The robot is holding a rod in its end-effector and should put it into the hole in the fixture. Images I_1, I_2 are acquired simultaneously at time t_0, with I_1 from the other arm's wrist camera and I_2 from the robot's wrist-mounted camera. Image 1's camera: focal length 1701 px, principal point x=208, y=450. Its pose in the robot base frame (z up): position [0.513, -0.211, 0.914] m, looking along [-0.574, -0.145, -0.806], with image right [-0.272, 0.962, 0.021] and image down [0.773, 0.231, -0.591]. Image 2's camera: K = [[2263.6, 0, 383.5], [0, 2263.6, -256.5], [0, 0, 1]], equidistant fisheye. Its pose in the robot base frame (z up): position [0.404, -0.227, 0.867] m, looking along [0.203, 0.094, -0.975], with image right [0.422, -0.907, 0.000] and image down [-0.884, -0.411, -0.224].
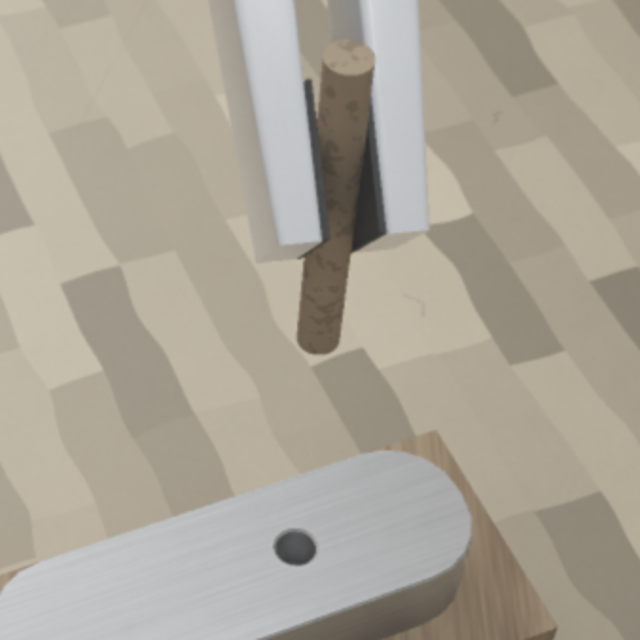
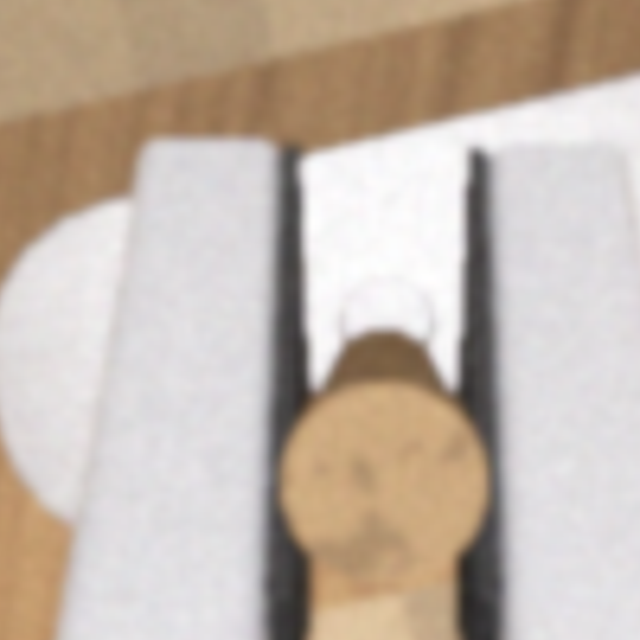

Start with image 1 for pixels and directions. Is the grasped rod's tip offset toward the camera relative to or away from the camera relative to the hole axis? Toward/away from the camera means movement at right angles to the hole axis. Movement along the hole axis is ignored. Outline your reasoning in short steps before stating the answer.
Leading end at x=318, y=338, hole at x=295, y=547
Gap along the axis ≈ 38.0 mm
Pushed straight in, it lands at x=295, y=539
Its miss has a component of 7.9 px away from the camera
Scale that way ≈ 6.86 px/mm
Offset = 7.9 / 6.86 = 1.2 mm
So: Away
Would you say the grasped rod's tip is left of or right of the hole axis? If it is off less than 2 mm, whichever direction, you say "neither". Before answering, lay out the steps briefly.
Leading end at x=318, y=338, hole at x=295, y=547
Gap along the axis ≈ 38.0 mm
Pushed straight in, it lands at x=295, y=539
Its miss has a component of 1.4 px left
Scale that way ≈ 8.22 px/mm
Offset = 1.4 / 8.22 = 0.2 mm
So: neither
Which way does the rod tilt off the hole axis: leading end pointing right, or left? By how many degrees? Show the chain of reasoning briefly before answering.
Leading end at x=318, y=338
30 mm back along its center line: x=342, y=122
If it were straight, that would be at x=342, y=123
The difference has a component of 0.4 px left
At about 11.15 px/mm, that's 0.4 / 11.15 = 0.0 mm
Its rear end leans asin(0.0 / 30) = 0° that way
So: 0 degrees
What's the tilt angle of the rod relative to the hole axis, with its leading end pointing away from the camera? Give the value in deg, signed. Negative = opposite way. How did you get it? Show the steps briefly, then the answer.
If it were straight, the rod would be seen about 40° from end-on
It's seen about 40° from end-on
Its rear end leans 40 - 40 = 0°
So: 0
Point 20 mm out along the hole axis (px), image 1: x=307, y=449
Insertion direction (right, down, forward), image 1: [-0.02, 0.59, 0.81]
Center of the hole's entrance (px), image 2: x=386, y=323
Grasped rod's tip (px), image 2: x=383, y=383
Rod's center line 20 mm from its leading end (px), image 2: x=383, y=423
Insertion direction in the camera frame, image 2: [0.00, 0.22, 0.97]
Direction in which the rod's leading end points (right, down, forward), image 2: [0.00, 0.22, 0.98]
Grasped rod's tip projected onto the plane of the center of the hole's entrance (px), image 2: x=383, y=344
